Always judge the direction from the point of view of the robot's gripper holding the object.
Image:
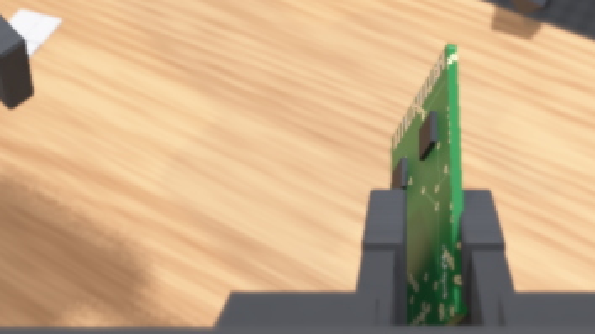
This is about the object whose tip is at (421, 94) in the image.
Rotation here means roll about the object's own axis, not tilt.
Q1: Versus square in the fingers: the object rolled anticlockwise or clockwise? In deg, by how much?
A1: 19° clockwise
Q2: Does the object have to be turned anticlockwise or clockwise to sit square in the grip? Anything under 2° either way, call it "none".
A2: Anticlockwise
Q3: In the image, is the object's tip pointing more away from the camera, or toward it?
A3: Away
